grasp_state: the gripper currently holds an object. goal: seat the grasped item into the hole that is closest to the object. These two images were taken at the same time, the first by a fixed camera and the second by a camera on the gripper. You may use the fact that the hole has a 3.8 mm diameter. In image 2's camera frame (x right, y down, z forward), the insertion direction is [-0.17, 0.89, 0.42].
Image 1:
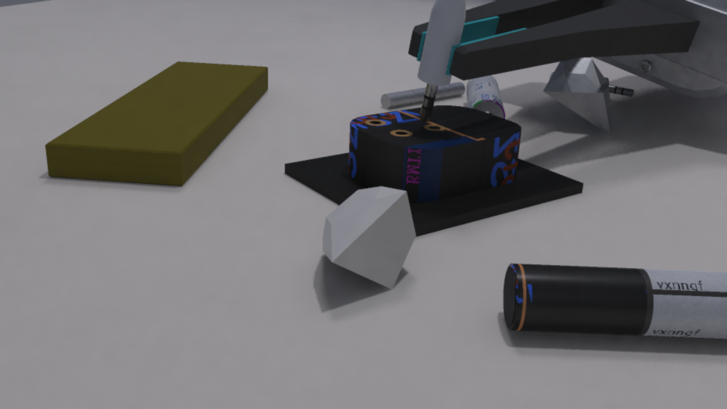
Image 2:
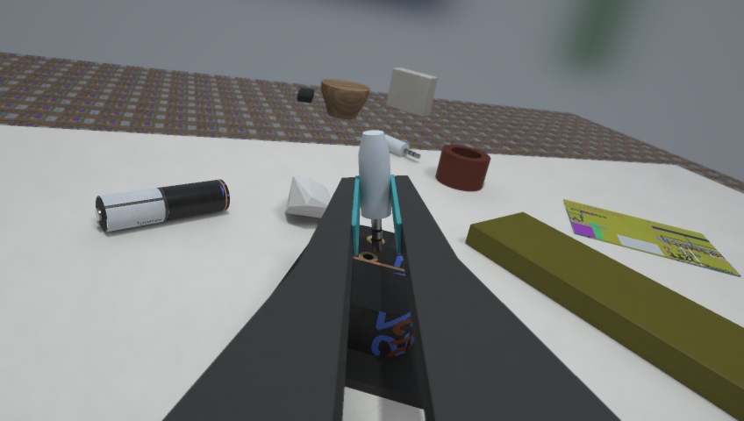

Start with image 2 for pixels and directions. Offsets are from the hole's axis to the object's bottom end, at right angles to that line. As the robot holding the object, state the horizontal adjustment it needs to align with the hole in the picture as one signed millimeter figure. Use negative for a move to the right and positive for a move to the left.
+3 mm
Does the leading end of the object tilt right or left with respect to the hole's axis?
right
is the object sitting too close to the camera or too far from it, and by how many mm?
too far from the camera, 2 mm
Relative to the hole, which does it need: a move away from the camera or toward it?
toward
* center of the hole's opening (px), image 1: (434,127)
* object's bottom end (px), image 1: (424,120)
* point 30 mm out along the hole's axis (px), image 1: (442,30)
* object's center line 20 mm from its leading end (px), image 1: (438,60)
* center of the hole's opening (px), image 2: (368,257)
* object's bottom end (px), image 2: (377,250)
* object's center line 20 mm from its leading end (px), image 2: (375,196)
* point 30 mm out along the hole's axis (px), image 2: (384,176)
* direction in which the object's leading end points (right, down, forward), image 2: [0.04, 0.92, 0.38]
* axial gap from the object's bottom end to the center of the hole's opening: 2 mm
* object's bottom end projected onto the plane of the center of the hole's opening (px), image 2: (376,255)
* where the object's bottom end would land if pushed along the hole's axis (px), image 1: (424,126)
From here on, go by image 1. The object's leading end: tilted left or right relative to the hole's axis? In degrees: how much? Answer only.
7.9° left
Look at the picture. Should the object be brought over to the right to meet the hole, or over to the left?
right
